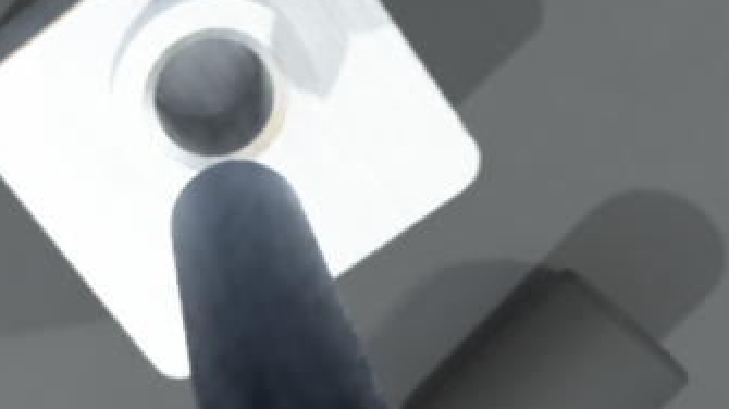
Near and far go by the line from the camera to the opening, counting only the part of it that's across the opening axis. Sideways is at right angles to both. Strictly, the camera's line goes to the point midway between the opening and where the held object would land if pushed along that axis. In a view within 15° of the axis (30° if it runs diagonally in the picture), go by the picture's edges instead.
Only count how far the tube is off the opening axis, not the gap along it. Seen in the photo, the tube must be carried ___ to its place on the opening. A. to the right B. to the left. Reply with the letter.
A
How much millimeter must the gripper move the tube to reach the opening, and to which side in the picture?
3.1 mm to the right
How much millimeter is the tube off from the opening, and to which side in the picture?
3.1 mm to the left
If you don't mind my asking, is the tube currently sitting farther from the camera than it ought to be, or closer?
farther
